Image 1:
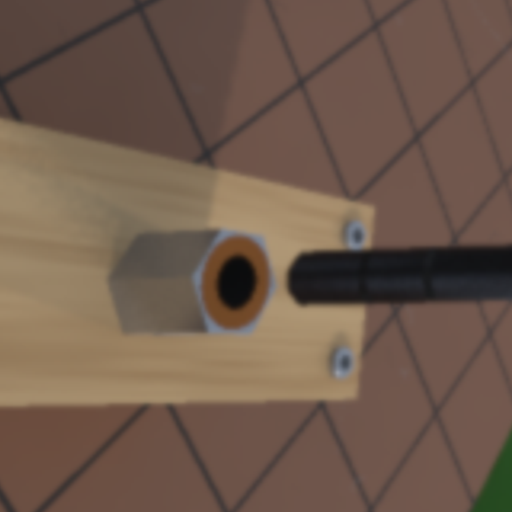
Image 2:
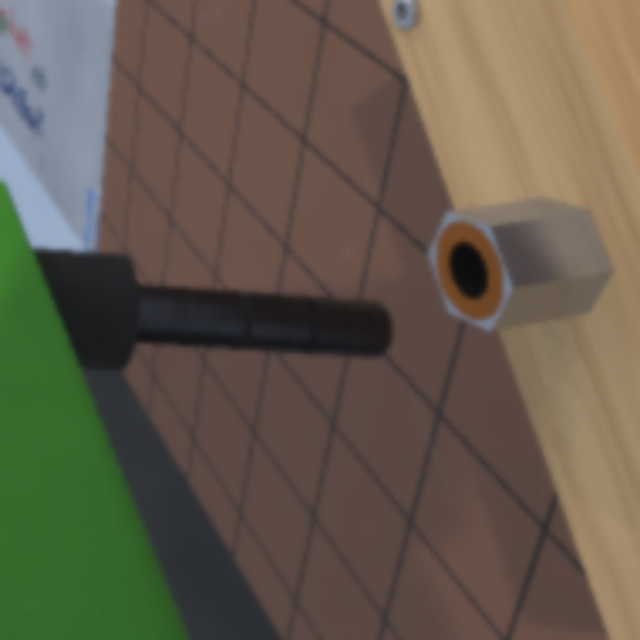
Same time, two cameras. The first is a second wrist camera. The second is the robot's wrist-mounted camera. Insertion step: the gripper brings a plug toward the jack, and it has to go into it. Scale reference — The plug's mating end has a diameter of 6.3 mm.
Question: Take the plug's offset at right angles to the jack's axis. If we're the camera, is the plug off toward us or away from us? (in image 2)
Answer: toward us
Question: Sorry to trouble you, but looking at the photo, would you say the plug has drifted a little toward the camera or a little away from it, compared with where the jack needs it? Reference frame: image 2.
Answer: toward
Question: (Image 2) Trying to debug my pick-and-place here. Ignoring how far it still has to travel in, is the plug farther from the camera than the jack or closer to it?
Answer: Closer
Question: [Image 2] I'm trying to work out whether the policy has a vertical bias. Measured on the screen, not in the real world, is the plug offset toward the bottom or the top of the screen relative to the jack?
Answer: Bottom
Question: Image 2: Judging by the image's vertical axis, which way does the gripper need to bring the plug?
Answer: Up
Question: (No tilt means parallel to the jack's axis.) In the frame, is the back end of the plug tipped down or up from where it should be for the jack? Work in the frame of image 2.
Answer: up
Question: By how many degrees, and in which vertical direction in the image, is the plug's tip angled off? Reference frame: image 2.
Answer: 13° down
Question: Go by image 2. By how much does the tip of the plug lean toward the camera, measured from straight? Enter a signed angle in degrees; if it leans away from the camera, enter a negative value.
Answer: 3°
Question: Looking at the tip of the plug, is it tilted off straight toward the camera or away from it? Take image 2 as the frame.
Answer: Toward
